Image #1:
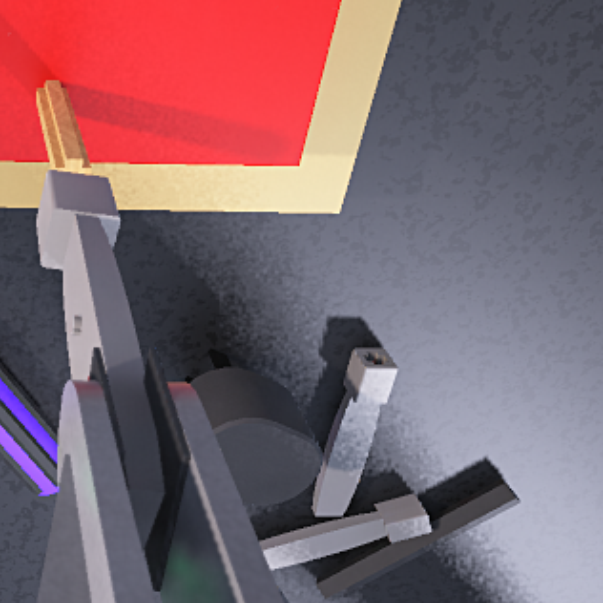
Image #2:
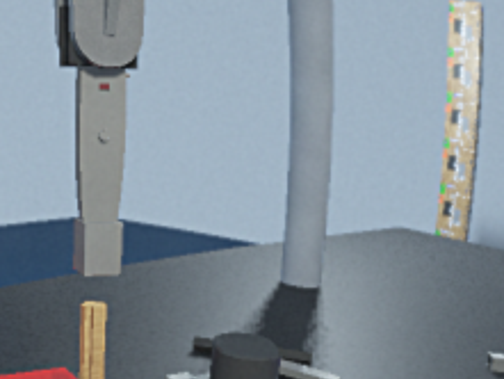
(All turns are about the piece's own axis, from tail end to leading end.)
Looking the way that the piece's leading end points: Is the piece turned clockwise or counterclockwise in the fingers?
Clockwise

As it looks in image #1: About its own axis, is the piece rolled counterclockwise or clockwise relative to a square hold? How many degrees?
Clockwise, 6.7°

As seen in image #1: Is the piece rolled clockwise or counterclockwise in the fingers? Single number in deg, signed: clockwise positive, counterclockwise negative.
6.7

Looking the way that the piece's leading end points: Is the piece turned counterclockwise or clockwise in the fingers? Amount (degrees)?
Clockwise, 6.7°
